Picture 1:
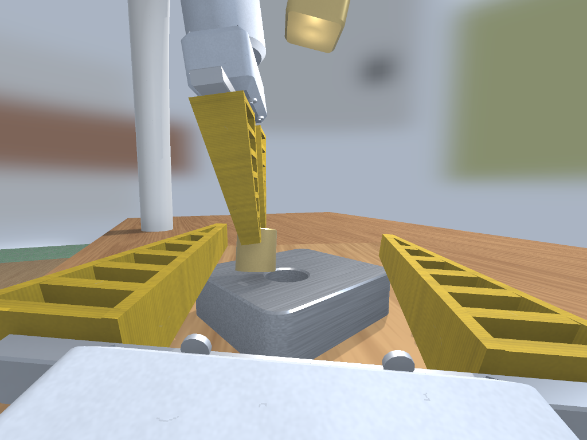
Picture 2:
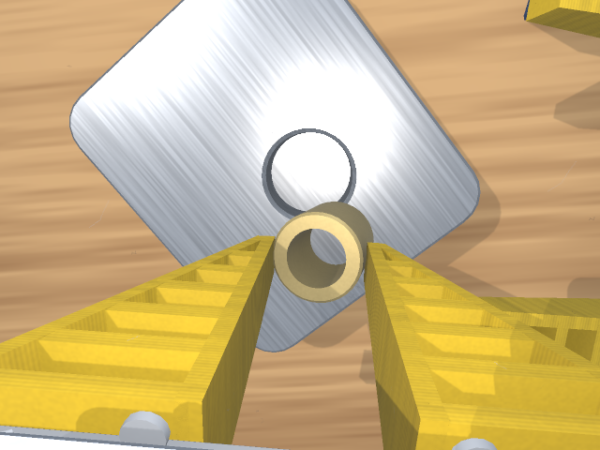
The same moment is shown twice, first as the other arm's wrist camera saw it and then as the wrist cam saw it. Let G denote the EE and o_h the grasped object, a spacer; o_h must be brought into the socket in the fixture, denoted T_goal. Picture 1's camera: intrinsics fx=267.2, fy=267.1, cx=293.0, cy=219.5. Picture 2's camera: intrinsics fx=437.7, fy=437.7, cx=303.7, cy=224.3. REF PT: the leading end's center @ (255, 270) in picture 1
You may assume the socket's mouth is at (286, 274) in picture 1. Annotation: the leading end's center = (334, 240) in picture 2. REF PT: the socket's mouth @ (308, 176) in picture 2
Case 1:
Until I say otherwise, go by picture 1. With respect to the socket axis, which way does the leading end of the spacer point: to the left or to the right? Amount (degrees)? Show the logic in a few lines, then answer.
Leading end at (255, 270)
10 mm back along its center line: (256, 254)
If it were straight, that would be at (255, 254)
The difference has a component of 0.6 px to the right
At about 1.64 px/mm, that's 0.6 / 1.64 = 0.4 mm
Its rear end leans asin(0.4 / 10) = 2° that way, so its leading end points to the left
So: left, 2 degrees

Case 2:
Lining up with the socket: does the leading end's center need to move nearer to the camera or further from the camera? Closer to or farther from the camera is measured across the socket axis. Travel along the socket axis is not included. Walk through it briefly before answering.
Leading end at (255, 270), socket at (286, 274)
Gap along the axis ≈ 5.4 mm
Pushed straight in, it lands at (255, 278)
Its miss has a component of 4.0 px nearer to the camera
Scale that way ≈ 0.5 px/mm
Offset = 4.0 / 0.5 = 8.0 mm
So: further

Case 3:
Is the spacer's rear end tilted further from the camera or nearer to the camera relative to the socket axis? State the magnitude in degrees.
further, 12 degrees

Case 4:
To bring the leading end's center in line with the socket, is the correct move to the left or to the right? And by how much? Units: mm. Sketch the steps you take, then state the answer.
Leading end at (255, 270), socket at (286, 274)
Gap along the axis ≈ 5.4 mm
Pushed straight in, it lands at (255, 278)
Its miss has a component of 31.2 px to the left
Scale that way ≈ 1.58 px/mm
Offset = 31.2 / 1.58 = 19.7 mm
So: right, 19.7 mm
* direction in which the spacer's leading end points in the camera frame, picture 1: [-0.03, 0.99, -0.11]
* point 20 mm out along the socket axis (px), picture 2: (306, 183)
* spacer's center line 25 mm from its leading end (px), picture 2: (316, 258)
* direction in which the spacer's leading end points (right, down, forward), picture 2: [0.26, -0.16, 0.95]
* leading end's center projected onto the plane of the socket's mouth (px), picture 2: (334, 236)

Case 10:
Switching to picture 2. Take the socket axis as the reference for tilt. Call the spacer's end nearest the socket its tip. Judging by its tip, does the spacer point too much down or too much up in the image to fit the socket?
down

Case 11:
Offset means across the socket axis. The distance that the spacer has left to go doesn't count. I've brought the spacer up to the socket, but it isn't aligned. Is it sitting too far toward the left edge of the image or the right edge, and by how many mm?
The right edge, 8.5 mm

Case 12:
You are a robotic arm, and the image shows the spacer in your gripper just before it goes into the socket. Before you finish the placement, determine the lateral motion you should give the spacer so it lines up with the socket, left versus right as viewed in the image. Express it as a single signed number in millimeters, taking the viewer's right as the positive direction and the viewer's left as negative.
-8.5 mm
